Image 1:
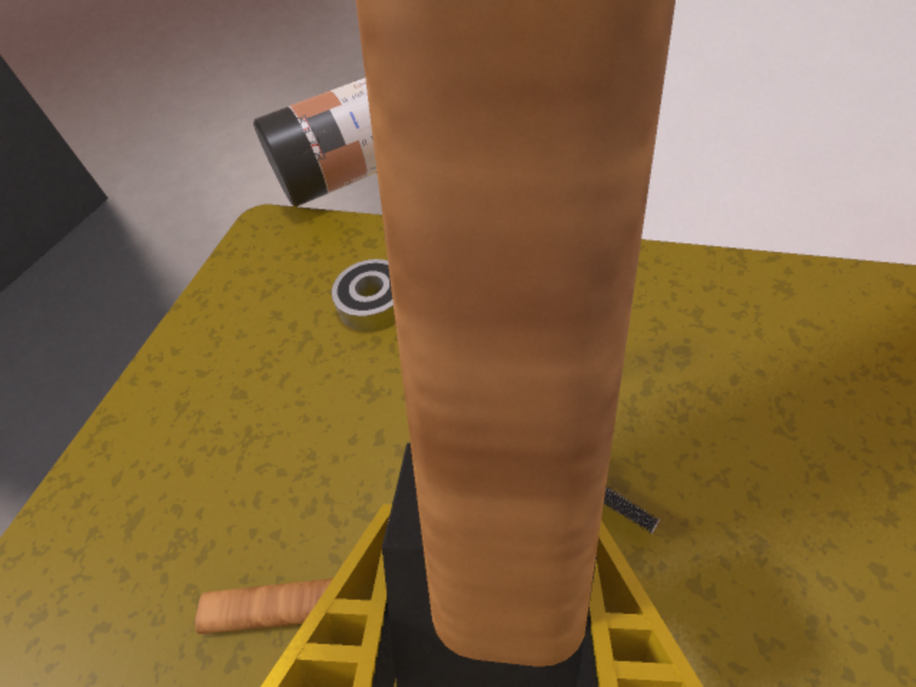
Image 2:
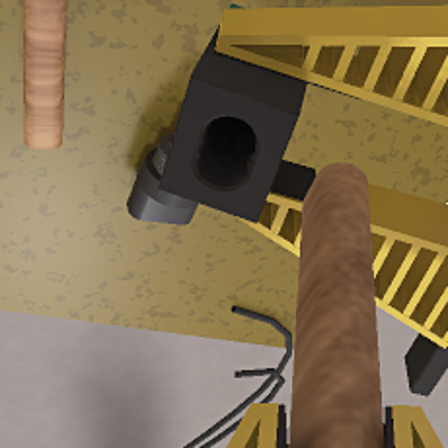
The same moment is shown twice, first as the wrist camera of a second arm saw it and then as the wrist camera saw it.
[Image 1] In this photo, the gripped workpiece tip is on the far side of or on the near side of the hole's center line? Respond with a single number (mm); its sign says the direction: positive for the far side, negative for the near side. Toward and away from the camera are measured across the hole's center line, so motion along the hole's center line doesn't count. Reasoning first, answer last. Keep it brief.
Image 1: tip at (507, 612), hole at (489, 490)
Image 2: tip at (334, 195), hole at (225, 154)
Let g be the gap along the axis, d the offset away from image 1's camera, and s the offset to the right in image 1
s ≈ 2.6 mm
In image 1 it looks -11.8 mm out along the axis: 0.73 g + 0.68 d - 0.02 s = -11.8
In image 2 it looks 21.7 mm across the axis (right is positive): -1.0 d - 0.01 s = 21.7
Solving: g = 4.1 mm, d = -21.7 mm
So: -21.7

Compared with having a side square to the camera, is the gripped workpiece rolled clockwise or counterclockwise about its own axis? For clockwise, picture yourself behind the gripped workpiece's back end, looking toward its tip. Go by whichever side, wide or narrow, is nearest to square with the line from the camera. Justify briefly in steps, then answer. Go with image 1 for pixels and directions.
Across its tip, its midline runs from (433, 605) to (584, 620)
Square to the camera, that would run from (433, 608) to (584, 616)
So it's rolled about 3° clockwise
So: Clockwise

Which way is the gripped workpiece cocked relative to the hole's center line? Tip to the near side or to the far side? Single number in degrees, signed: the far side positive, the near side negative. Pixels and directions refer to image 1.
5

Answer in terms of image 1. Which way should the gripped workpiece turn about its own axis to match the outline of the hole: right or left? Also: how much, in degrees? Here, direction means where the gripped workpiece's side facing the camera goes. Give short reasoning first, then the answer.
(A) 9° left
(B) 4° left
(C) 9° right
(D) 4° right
Across its tip, its midline runs from (433, 605) to (584, 620)
Matched to the hole, that would run from (433, 610) to (584, 615)
So it's rolled about 4° left
So: D

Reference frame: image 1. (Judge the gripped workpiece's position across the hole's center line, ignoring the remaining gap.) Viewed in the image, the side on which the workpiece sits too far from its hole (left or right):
Right
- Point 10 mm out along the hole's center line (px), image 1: (490, 433)
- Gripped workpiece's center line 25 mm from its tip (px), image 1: (509, 424)
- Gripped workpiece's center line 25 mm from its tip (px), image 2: (334, 287)
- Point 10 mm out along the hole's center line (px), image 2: (214, 181)
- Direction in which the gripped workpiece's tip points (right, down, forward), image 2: [0.05, -0.59, 0.81]
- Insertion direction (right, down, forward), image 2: [0.12, -0.54, 0.83]
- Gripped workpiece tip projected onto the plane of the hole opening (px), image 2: (336, 183)
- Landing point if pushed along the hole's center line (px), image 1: (506, 638)

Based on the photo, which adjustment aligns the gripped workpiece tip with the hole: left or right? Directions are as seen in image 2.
Left

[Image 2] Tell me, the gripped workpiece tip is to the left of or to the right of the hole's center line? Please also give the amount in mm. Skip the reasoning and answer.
21.9 mm right
